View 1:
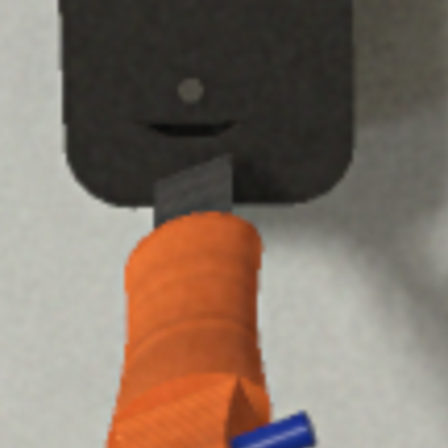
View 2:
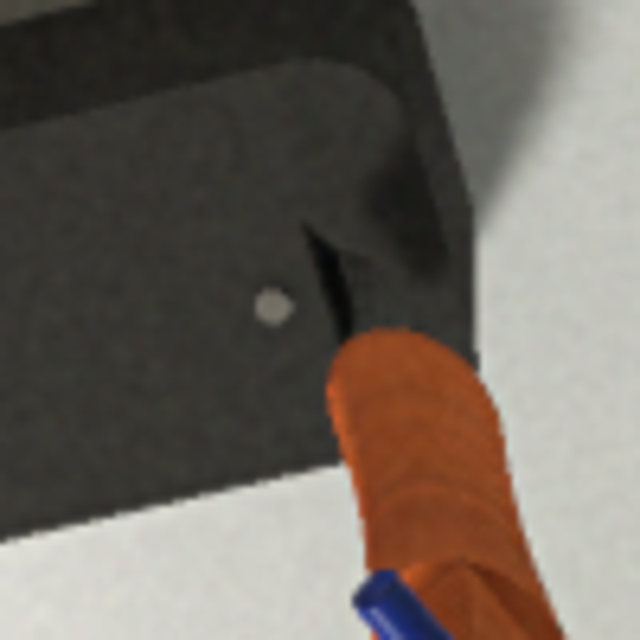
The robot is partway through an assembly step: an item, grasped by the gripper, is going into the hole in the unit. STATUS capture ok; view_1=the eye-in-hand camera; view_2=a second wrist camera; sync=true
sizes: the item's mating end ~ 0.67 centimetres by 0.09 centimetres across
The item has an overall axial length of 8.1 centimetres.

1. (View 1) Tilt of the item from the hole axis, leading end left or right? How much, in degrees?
left, 3.3°
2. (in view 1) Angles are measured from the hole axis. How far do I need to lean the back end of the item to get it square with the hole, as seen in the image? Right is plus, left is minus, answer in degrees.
-3.3°
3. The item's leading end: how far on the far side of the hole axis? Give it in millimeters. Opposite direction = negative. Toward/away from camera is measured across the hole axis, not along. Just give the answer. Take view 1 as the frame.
2.8
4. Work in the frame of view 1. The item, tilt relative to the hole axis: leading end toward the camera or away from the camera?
toward
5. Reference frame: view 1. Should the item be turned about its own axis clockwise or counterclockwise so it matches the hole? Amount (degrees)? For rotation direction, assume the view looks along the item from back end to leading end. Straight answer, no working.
clockwise, 20.9°
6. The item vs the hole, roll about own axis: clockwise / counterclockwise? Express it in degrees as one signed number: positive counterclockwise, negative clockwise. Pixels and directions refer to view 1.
20.9
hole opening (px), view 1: (192, 131)
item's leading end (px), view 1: (195, 171)
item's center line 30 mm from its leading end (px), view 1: (191, 359)
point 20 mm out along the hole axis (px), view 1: (178, 206)
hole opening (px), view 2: (336, 288)
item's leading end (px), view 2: (384, 288)
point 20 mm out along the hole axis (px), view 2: (320, 479)
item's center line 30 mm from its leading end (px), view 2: (451, 560)
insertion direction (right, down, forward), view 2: [0.00, -0.34, 0.94]
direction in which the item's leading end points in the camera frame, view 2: [-0.12, -0.27, 0.96]
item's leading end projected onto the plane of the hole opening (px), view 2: (385, 271)
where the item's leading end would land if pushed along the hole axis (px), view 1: (196, 164)
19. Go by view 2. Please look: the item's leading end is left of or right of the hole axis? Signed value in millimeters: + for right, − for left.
2.6
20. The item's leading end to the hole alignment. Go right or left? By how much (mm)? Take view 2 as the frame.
left, 2.6 mm
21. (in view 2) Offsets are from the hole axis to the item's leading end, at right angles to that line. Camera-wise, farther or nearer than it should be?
Nearer
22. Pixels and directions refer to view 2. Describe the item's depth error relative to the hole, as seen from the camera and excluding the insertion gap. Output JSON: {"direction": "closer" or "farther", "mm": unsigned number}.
{"direction": "closer", "mm": 1.2}
